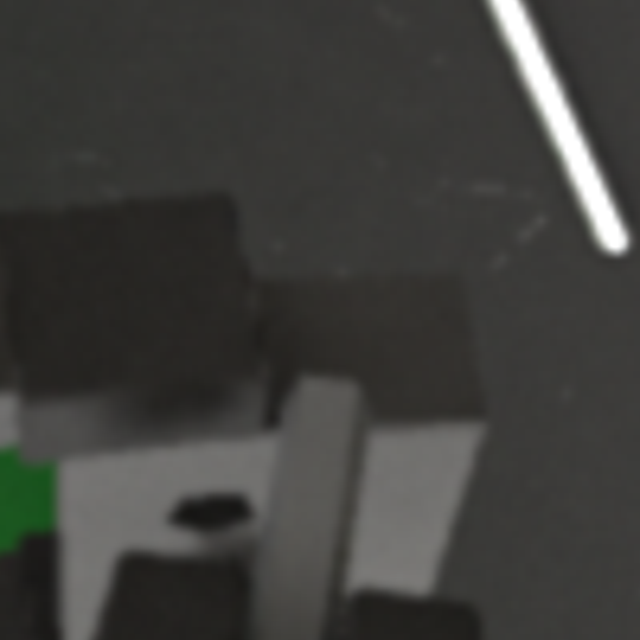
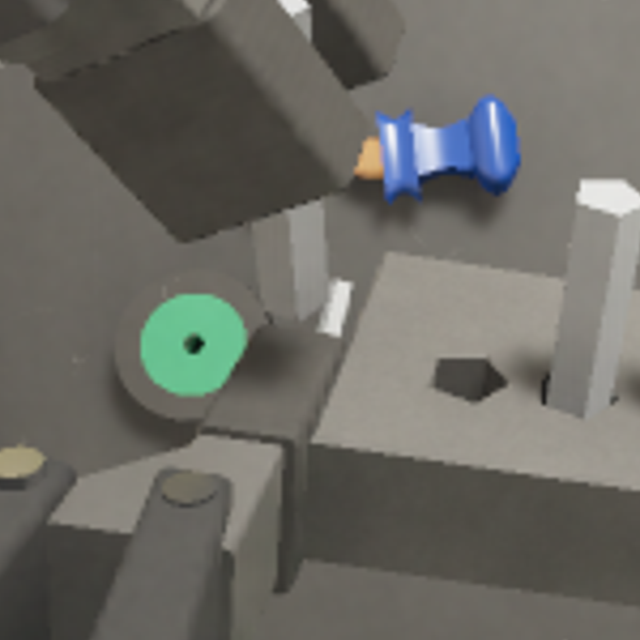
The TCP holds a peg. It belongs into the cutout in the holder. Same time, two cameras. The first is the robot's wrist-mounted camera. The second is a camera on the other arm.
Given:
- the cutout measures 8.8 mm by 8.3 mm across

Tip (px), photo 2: (295, 297)
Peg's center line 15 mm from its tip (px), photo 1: (304, 555)
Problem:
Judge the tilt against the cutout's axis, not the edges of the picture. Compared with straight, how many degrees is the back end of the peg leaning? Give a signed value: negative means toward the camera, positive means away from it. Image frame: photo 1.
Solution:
-3°
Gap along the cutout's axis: 1.0 mm
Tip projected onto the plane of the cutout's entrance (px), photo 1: (328, 390)
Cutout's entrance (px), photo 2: (468, 376)
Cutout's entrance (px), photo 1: (212, 514)
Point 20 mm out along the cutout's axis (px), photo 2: (486, 220)
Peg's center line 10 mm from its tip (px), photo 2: (289, 235)
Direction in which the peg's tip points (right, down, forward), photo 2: [-0.12, 0.72, 0.69]
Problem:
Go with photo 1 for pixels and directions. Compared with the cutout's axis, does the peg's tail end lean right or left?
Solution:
Left
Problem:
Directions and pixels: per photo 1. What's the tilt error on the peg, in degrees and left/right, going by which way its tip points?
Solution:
13° right
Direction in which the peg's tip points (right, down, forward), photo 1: [0.10, -0.81, 0.57]
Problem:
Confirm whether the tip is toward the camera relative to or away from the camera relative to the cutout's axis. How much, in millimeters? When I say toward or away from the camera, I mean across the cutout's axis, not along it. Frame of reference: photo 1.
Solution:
20.3 mm toward
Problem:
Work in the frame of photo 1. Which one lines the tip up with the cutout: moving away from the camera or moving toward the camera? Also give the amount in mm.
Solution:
20.3 mm away
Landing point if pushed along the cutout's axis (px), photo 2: (294, 304)
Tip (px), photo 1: (329, 400)
